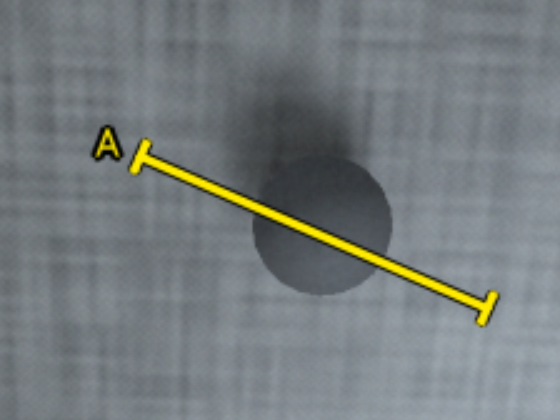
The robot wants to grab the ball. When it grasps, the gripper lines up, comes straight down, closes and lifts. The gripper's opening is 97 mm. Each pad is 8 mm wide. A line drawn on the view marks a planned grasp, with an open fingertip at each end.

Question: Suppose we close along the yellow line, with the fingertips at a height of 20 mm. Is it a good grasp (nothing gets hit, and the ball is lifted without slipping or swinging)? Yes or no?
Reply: Yes
